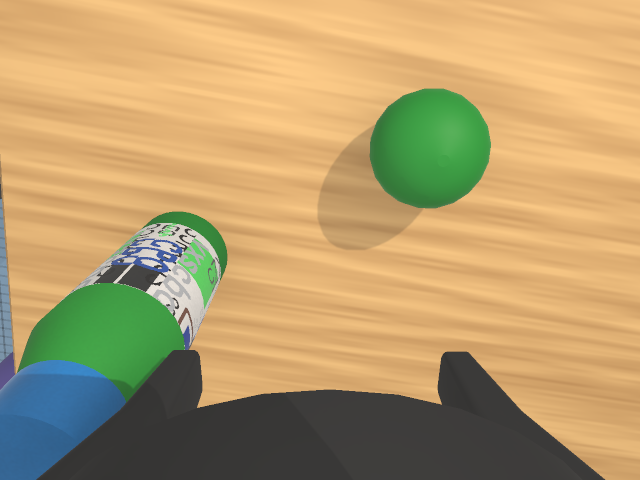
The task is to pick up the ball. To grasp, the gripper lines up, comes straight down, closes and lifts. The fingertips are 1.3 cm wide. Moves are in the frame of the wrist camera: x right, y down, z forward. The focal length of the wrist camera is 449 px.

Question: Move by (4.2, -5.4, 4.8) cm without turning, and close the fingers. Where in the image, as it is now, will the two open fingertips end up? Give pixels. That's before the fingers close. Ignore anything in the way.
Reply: (358, 177) and (523, 178)

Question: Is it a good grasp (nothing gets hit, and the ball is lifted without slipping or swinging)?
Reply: Yes.

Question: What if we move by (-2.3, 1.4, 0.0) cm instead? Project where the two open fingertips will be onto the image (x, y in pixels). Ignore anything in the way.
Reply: (108, 428) and (346, 429)

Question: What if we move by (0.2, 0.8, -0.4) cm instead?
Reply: (204, 408) and (450, 409)

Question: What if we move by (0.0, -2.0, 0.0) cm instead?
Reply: (201, 289) and (439, 290)

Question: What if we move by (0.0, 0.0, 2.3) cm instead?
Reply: (222, 348) and (418, 349)

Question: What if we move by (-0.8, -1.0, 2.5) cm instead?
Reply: (197, 311) and (390, 312)

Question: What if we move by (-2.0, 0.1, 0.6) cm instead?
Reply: (128, 367) and (355, 368)

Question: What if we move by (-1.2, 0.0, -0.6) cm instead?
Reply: (140, 380) and (392, 381)

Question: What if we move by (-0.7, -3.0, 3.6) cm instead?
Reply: (208, 245) and (387, 246)
